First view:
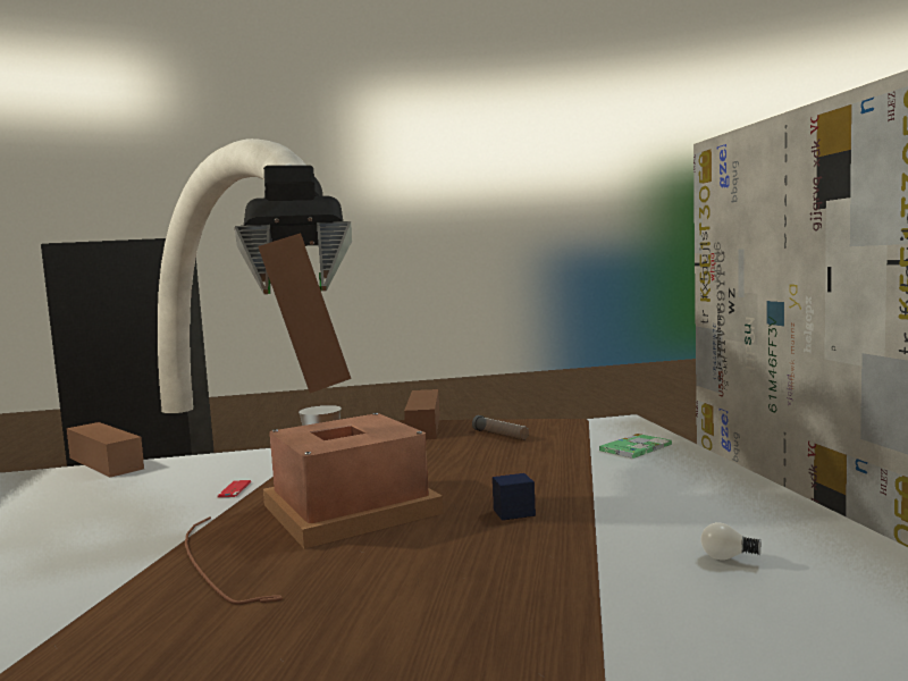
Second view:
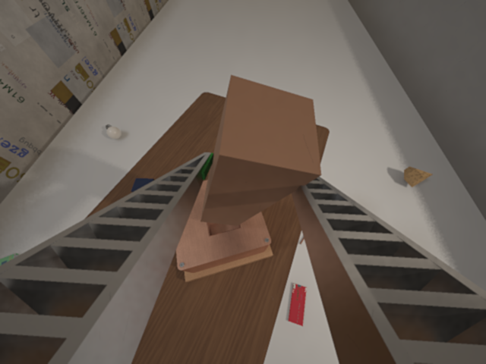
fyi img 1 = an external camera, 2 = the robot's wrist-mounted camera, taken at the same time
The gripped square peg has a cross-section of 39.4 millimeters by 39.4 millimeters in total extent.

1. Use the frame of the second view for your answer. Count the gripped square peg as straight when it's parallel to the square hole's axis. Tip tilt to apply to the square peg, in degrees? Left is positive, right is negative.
-11°
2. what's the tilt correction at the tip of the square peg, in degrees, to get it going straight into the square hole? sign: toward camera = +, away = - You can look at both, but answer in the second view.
+12°
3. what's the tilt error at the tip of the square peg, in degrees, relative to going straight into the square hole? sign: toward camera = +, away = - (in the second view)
-12°
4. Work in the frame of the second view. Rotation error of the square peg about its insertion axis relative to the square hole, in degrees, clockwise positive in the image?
+19
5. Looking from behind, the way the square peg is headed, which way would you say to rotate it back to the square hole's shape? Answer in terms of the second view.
Counterclockwise.
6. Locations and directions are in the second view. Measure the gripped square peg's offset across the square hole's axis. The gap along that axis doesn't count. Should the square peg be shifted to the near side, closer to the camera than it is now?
No
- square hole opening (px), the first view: (338, 432)
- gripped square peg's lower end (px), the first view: (330, 385)
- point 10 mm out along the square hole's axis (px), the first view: (337, 421)
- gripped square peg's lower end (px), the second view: (221, 205)
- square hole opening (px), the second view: (221, 216)
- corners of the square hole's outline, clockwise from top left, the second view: (204, 206), (233, 199), (240, 227), (209, 235)
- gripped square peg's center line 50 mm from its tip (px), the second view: (230, 191)
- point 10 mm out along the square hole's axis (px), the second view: (221, 213)
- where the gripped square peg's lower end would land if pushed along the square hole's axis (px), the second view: (224, 218)
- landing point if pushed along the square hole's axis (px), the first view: (334, 431)
